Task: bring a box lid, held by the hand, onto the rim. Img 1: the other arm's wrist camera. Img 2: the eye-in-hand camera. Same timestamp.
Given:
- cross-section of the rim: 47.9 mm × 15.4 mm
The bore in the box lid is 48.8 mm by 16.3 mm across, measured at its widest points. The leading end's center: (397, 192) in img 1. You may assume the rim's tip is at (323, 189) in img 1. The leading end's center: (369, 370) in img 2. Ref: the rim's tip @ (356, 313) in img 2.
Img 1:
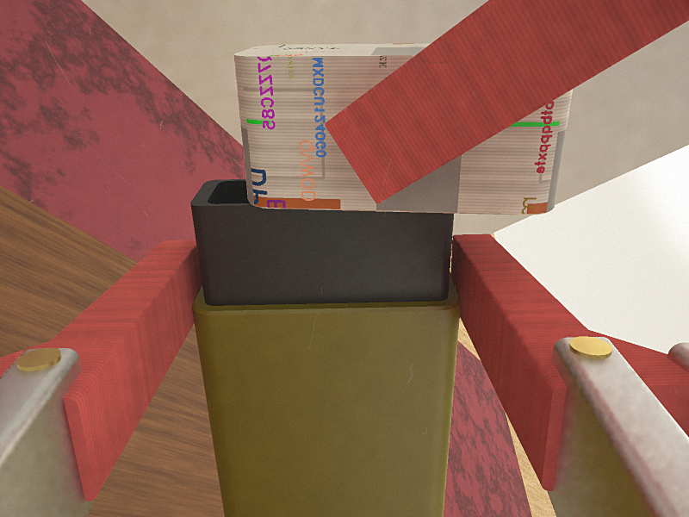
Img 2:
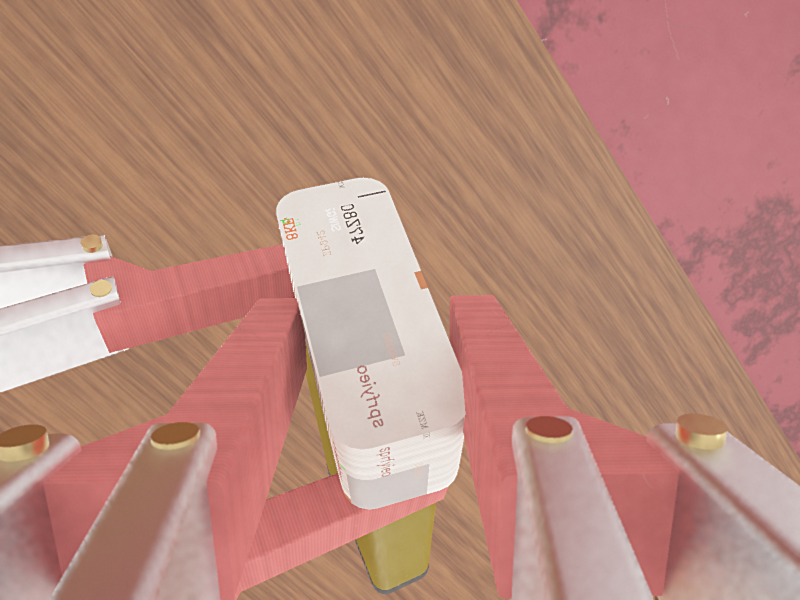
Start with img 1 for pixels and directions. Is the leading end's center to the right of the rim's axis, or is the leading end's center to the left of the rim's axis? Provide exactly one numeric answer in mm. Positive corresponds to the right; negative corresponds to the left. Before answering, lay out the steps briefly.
Leading end at (397, 192), rim at (323, 189)
Gap along the axis ≈ 0.2 mm
Pushed straight on, it lands at (397, 192)
Its miss has a component of 74.0 px to the right
Scale that way ≈ 5.33 px/mm
Offset = 74.0 / 5.33 = 13.9 mm
Final answer: 13.9
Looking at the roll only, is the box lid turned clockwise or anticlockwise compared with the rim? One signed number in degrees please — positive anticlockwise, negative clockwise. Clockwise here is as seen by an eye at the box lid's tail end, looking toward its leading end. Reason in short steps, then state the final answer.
Across its leading end, its midline runs from (256, 189) to (547, 195)
Matched to the rim, that would run from (253, 195) to (541, 189)
So it's rolled about 7° clockwise
Final answer: -7
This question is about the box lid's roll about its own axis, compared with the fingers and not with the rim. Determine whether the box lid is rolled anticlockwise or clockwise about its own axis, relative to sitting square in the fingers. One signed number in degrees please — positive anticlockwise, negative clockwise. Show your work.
Across its leading end, its midline runs from (256, 189) to (547, 195)
Square in the fingers, that would run from (270, 178) to (549, 209)
So it's rolled about 15° anticlockwise
Final answer: 15
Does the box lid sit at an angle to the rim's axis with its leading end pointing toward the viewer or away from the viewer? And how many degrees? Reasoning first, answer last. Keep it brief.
If it were straight, the box lid would be seen about 71° from end-on
It's seen about 71° from end-on
Its tail end leans 71 - 71 = 0°
Final answer: 0°
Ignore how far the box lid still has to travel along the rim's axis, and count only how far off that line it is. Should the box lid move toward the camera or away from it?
away
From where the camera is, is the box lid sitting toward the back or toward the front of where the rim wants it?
front
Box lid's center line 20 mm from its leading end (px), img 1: (400, 80)
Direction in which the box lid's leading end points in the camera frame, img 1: [0.02, 0.90, 0.43]
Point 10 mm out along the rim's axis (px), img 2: (353, 283)
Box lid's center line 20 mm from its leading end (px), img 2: (364, 310)
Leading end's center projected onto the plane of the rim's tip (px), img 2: (369, 370)
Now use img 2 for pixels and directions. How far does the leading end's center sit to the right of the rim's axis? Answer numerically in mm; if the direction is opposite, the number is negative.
1.5
